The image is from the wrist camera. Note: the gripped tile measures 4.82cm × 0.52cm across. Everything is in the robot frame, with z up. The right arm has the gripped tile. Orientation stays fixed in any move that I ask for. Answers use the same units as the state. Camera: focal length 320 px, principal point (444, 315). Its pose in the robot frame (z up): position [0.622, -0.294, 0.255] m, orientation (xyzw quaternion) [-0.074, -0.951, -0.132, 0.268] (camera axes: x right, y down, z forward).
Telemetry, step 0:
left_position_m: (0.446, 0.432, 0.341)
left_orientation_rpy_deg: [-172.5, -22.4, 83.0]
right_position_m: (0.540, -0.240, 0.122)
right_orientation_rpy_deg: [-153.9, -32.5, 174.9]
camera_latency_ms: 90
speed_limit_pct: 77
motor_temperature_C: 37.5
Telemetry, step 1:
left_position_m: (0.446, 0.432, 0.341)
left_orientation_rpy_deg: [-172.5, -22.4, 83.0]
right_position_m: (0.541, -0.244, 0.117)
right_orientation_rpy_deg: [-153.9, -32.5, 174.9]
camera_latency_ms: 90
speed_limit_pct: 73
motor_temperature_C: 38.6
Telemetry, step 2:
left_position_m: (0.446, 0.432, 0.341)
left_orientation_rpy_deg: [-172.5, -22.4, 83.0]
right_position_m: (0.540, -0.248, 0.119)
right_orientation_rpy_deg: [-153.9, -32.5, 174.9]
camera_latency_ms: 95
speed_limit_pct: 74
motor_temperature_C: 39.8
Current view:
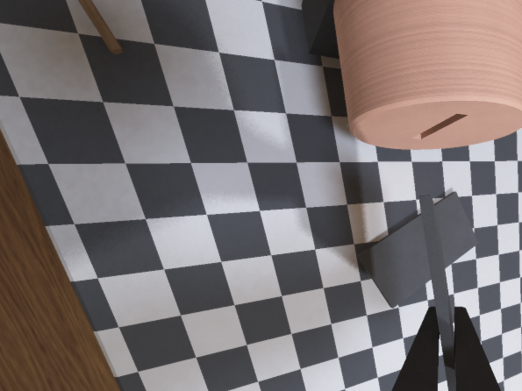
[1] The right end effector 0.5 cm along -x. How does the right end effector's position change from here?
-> (-0.005, 0.000, 0.000)
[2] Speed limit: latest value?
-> 74%
